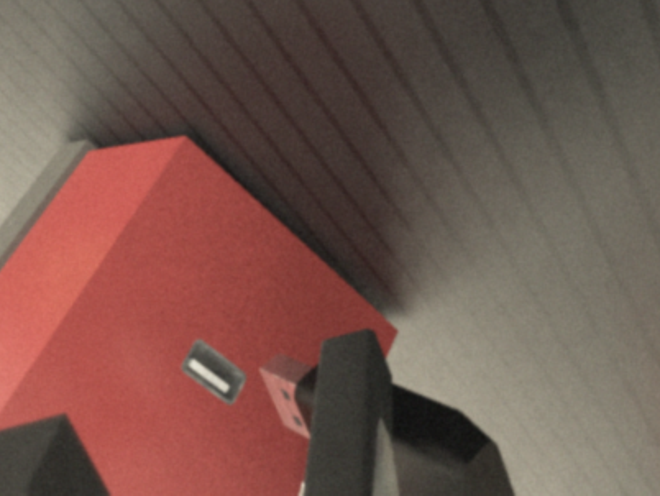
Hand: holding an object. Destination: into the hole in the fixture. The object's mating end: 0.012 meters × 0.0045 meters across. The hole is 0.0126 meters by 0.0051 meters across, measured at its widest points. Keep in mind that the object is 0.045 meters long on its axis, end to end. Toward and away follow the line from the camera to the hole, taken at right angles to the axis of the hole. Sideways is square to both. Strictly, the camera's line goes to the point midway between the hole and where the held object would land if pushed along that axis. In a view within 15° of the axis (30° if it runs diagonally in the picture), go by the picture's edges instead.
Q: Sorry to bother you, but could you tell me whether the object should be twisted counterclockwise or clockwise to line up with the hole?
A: Counterclockwise
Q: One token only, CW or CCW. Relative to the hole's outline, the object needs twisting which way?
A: CCW
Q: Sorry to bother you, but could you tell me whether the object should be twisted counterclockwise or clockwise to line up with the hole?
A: Counterclockwise
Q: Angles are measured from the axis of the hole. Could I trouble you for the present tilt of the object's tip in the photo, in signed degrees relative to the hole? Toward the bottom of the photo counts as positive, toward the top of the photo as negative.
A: -9°
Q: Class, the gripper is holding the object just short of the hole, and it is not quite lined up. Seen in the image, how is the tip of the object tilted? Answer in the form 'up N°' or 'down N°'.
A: up 9°
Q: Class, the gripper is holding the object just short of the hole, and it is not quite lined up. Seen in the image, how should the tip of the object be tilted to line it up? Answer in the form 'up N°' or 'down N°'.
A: down 9°
